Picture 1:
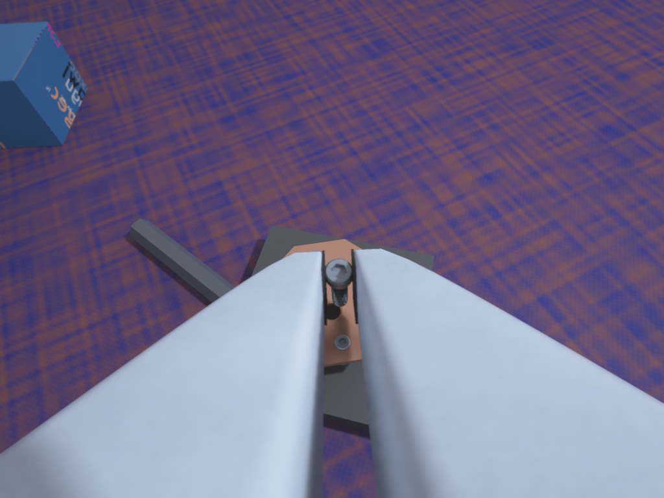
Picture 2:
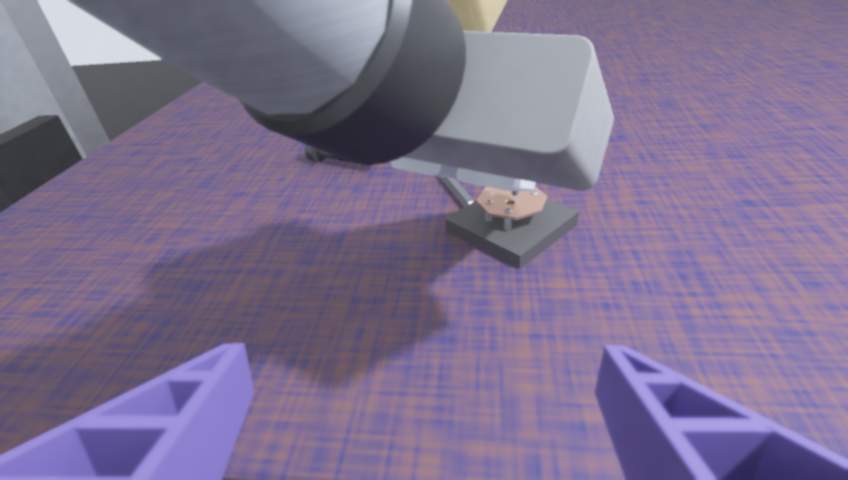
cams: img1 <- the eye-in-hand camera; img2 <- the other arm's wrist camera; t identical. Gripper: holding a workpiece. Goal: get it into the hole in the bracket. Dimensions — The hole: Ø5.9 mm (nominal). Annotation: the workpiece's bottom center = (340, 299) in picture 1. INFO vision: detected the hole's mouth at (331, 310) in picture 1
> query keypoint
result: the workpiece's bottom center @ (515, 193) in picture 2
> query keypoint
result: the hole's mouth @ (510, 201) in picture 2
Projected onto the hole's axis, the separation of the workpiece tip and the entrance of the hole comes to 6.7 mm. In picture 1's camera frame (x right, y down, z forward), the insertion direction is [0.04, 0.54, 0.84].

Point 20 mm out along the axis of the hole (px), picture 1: (329, 281)
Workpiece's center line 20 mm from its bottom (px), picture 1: (338, 275)
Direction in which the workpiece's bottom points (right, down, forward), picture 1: [0.03, 0.43, 0.90]
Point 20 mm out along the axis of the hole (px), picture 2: (511, 176)
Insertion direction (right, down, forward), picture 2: [0.09, 0.81, 0.58]
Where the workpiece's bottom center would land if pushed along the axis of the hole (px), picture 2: (514, 202)
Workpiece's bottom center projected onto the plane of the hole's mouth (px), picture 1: (340, 308)
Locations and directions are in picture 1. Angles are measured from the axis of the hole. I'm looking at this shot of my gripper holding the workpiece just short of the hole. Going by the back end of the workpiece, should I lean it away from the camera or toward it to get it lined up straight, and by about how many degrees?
Away from the camera, 7°
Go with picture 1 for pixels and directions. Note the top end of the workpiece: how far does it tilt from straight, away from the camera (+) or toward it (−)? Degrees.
-7°
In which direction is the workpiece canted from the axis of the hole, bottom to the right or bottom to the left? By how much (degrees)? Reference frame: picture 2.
Unclear from this view: somewhere between 5° left and 31° right. I'd look again from closer, or from another side.
